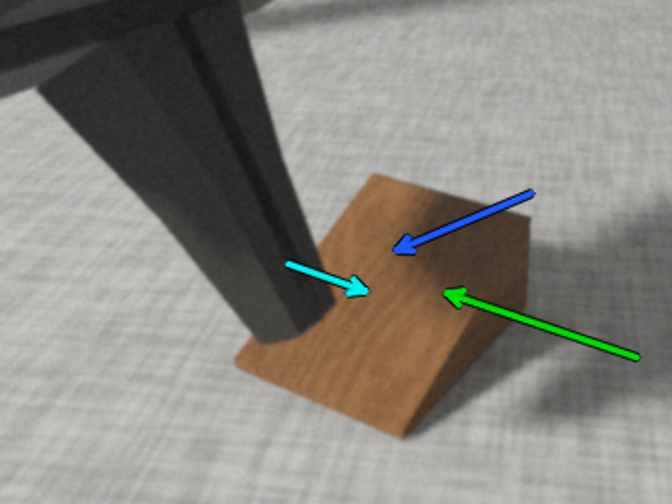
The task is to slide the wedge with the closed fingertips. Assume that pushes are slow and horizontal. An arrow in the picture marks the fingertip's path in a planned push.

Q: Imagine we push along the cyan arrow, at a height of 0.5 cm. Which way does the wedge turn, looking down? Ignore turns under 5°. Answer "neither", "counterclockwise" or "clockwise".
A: neither
